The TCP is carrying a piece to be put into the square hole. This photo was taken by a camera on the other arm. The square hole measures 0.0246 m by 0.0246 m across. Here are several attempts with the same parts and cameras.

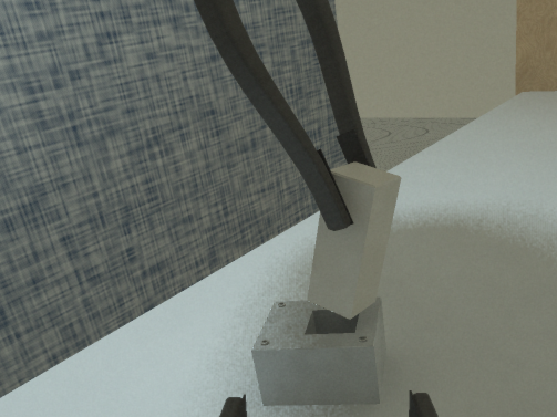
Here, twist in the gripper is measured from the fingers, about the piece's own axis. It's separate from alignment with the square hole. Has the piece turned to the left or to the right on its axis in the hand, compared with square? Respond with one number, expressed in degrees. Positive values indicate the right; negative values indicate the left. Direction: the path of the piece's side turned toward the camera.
-2

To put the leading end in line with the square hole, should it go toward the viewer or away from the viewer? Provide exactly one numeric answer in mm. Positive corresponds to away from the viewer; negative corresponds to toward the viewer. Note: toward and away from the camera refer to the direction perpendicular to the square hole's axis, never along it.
3

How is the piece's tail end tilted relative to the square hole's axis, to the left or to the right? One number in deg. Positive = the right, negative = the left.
15

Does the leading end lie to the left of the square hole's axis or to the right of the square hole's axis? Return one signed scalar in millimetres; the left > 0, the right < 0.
-5
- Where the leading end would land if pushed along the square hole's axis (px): (344, 322)
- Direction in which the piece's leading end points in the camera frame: [-0.15, 0.86, 0.48]

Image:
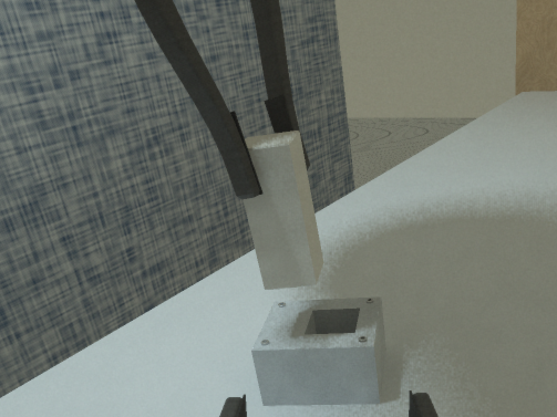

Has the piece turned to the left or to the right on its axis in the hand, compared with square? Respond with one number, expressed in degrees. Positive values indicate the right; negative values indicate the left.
25

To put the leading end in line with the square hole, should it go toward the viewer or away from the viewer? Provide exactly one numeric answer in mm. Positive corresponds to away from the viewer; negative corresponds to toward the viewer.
3

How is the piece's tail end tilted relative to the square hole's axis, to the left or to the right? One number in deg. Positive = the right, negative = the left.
-2

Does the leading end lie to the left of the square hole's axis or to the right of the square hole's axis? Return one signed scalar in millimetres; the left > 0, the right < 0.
15
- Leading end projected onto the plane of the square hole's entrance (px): (303, 328)
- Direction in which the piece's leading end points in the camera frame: [0.16, 0.87, 0.46]

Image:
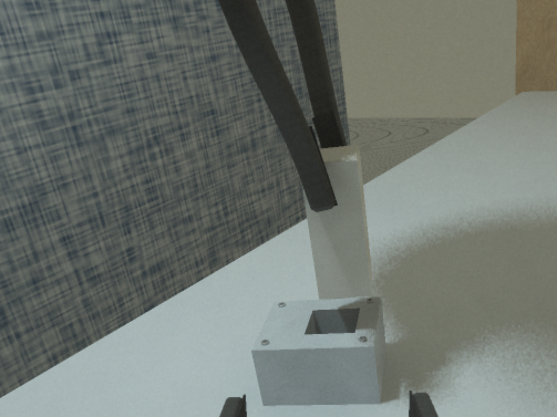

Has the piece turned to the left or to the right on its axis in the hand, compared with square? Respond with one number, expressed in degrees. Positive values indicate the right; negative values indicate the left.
14

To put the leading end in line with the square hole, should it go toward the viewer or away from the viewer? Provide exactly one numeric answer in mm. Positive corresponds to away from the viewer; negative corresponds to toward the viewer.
2

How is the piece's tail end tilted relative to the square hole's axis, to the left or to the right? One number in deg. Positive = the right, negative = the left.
0

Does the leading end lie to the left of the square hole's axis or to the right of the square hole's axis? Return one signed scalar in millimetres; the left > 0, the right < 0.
-9
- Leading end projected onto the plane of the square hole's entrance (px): (350, 320)
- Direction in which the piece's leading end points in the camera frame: [0.12, 0.87, 0.47]

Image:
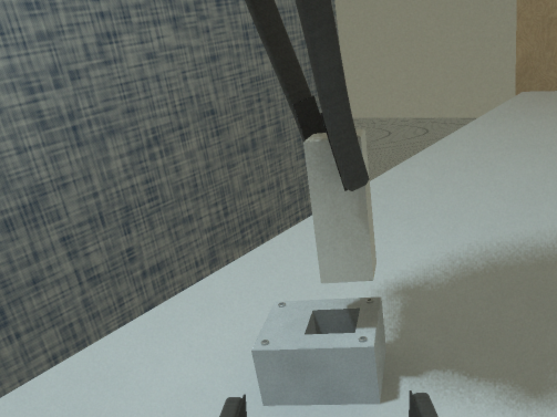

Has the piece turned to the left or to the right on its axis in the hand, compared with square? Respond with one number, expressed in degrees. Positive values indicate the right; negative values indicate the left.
-29

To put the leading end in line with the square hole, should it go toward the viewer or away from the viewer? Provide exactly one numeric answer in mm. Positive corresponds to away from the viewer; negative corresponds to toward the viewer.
2

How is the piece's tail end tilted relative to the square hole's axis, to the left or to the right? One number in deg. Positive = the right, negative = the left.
1

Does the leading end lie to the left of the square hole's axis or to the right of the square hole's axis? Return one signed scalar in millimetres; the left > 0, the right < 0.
-11
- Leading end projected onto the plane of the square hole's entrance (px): (355, 320)
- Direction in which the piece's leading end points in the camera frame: [0.11, 0.92, 0.38]

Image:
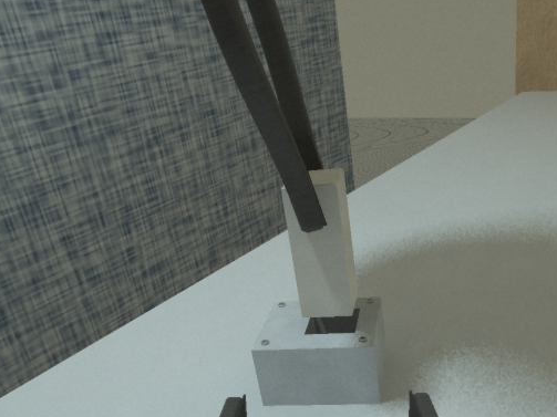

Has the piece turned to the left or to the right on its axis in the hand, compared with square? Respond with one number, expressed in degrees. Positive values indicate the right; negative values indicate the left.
0

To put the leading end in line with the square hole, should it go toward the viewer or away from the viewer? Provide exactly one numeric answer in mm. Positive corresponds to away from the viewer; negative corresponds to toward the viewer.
0

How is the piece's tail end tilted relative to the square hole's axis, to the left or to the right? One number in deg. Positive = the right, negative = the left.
0

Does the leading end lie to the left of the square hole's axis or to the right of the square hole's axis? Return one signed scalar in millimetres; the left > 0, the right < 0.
0
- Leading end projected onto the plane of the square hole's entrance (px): (333, 321)
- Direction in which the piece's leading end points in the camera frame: [0.12, 0.88, 0.46]

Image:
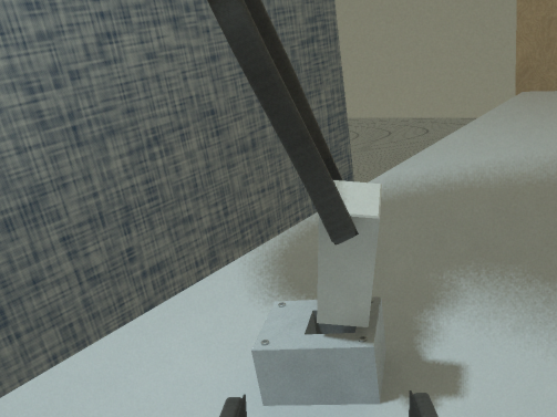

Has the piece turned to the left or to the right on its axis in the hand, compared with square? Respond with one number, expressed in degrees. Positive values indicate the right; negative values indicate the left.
3

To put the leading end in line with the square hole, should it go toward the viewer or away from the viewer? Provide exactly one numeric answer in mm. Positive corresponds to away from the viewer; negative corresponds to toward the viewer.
5

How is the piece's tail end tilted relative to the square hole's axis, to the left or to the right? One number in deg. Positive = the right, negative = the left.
7

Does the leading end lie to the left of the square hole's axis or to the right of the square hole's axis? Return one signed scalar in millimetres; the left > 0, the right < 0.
-6
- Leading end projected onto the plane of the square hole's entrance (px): (346, 323)
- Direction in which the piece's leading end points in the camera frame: [-0.04, 0.71, 0.71]

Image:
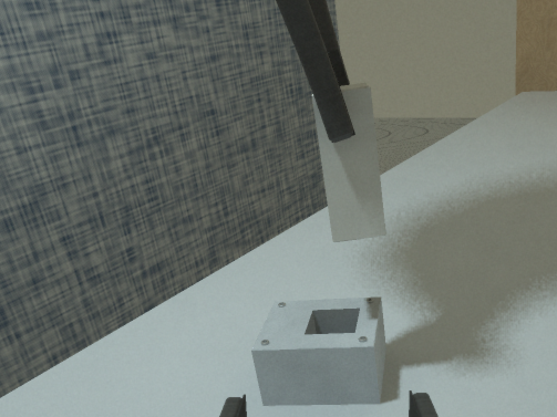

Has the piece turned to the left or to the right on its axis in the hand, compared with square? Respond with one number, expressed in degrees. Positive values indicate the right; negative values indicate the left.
9

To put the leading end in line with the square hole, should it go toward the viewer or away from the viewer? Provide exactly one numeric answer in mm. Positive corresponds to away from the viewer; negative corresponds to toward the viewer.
-4

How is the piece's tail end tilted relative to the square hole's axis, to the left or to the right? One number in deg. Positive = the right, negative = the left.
-1

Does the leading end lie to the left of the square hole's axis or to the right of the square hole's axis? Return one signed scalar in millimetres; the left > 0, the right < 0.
-17
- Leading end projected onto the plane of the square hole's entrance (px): (367, 313)
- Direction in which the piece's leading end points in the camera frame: [0.13, 0.91, 0.40]

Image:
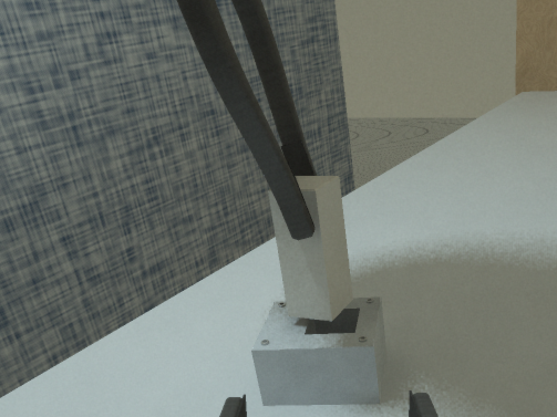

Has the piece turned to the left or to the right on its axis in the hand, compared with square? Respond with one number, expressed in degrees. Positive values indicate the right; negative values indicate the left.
-18

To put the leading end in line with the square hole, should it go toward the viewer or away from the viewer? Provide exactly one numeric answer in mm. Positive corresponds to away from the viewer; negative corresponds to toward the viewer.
-5

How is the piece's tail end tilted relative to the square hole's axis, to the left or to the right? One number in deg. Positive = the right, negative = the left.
1

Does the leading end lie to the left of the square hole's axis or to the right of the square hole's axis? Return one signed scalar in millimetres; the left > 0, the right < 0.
5
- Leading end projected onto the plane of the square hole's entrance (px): (322, 317)
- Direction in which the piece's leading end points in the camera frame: [0.11, 0.90, 0.42]
